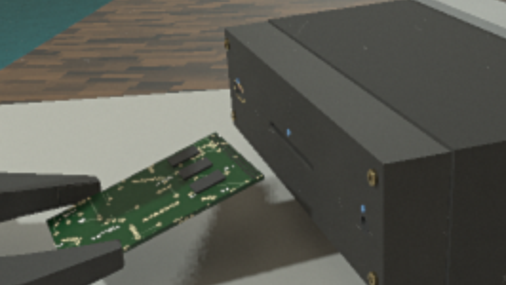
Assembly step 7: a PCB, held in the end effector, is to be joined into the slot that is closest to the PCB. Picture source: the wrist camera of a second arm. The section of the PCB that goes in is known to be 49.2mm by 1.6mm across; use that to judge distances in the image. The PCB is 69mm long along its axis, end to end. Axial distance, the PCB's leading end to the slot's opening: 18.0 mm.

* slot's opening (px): (289, 144)
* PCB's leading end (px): (239, 153)
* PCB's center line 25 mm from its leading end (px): (174, 187)
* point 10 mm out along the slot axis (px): (261, 149)
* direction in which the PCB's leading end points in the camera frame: [0.88, -0.48, 0.08]

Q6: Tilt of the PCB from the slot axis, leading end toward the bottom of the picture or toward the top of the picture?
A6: up

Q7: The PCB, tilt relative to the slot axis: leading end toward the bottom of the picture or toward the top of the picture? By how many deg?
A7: 17° up

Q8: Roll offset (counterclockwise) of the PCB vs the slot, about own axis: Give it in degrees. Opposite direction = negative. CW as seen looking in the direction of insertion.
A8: 0

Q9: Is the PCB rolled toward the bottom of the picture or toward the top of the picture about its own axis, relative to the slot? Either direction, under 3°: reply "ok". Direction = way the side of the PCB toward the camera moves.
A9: ok

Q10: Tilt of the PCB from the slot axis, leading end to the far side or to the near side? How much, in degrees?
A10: 1° to the near side

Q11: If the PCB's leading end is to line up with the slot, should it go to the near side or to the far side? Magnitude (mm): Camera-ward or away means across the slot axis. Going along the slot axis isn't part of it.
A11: Unclear from this view: probably between 7.0 mm to the near side and 4.0 mm to the far side. A closer look or another angle would help.
